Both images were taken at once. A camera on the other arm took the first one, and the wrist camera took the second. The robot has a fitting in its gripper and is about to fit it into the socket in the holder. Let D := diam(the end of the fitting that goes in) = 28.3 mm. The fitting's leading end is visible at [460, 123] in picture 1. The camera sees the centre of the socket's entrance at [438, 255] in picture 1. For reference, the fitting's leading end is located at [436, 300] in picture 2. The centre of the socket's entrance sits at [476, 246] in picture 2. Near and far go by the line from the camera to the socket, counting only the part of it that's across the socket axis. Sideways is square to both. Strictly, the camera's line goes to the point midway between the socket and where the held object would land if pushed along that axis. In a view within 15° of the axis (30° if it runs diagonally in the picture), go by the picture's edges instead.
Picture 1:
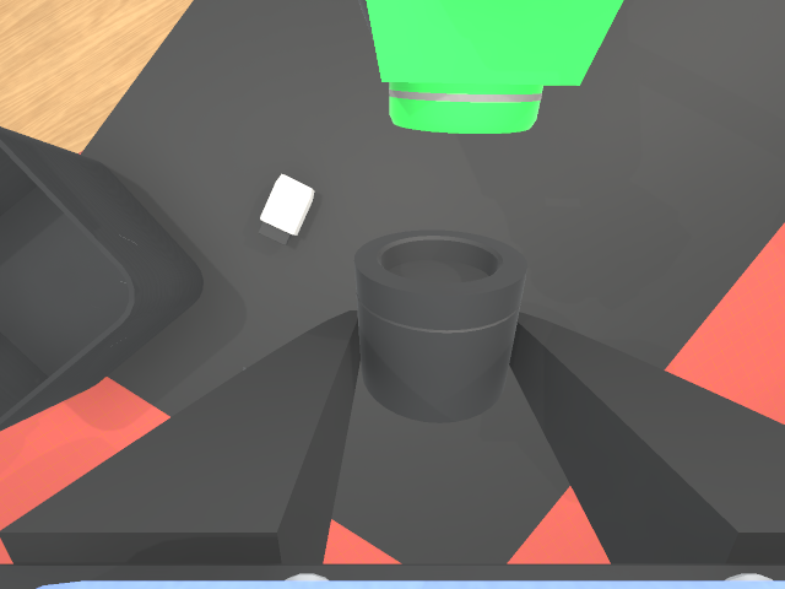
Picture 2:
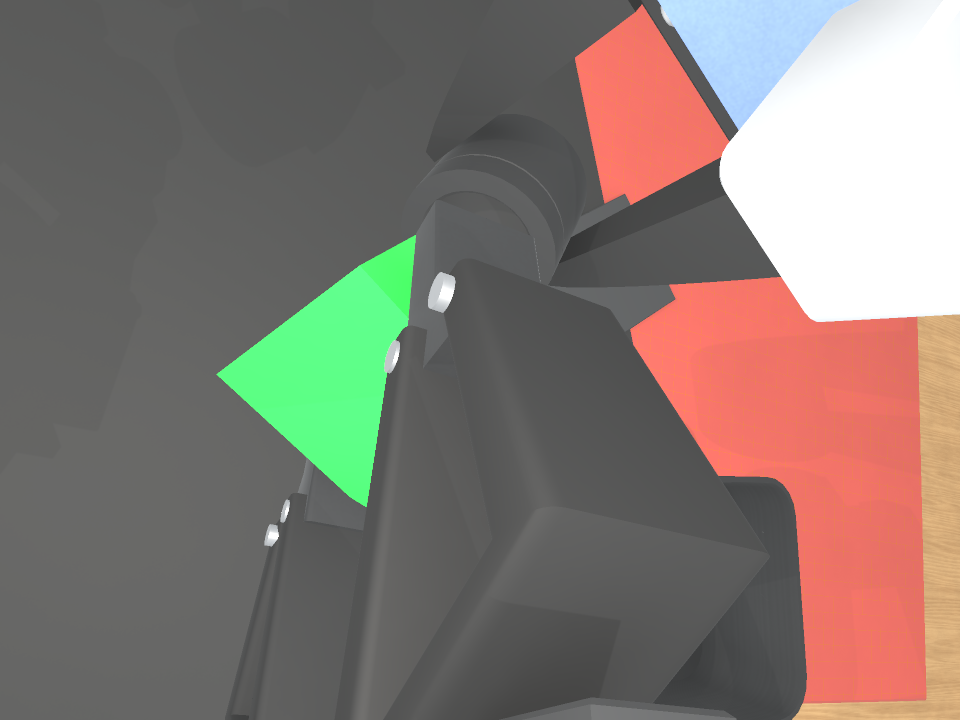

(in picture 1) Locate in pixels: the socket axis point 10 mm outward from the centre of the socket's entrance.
[441, 216]
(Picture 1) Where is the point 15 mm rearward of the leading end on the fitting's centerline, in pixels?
[469, 29]
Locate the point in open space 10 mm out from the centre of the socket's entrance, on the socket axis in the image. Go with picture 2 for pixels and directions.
[462, 267]
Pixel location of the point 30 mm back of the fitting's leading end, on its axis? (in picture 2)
[383, 384]
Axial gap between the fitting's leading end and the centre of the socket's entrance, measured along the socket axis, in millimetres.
30 mm
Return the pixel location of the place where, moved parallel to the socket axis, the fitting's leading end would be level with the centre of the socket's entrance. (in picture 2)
[480, 233]
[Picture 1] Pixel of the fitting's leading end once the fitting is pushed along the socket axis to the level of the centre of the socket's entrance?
[449, 261]
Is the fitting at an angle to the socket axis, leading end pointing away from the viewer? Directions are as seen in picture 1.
yes
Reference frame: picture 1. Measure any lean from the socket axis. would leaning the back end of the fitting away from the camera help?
yes
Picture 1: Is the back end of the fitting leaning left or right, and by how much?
Right, 2°
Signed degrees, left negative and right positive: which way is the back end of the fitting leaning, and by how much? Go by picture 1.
+2°
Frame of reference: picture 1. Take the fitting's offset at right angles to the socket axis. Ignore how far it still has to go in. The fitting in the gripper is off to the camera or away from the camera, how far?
To the camera, 3 mm.
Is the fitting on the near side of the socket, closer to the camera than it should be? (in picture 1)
Yes
